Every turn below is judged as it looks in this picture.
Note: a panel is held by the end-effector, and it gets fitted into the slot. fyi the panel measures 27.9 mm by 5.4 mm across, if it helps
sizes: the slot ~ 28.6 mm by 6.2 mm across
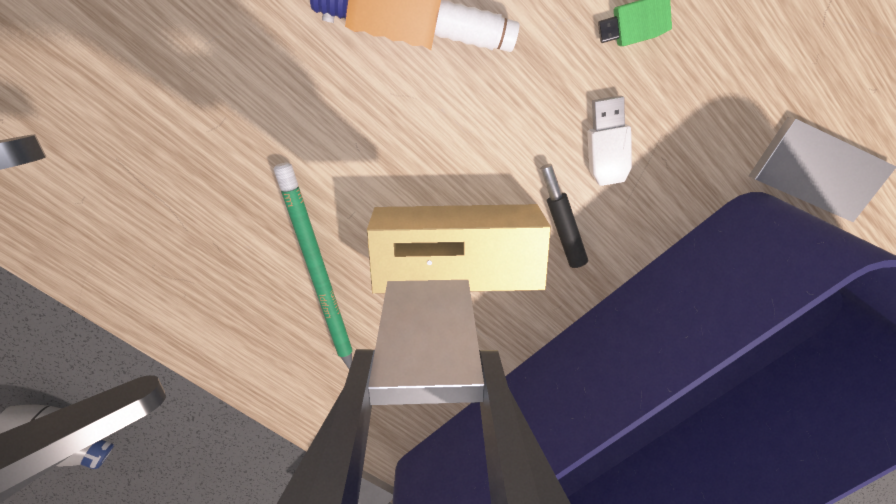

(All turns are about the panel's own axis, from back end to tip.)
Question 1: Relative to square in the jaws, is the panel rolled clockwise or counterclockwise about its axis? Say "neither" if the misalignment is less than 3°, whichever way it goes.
neither
